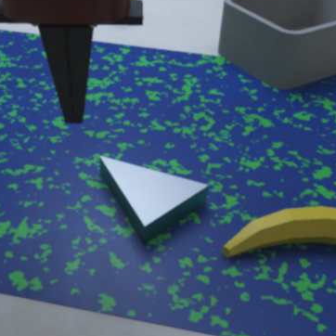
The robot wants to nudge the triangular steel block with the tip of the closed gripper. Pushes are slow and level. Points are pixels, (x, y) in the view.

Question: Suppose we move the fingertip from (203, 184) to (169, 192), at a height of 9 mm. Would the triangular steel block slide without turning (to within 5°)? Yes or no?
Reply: No
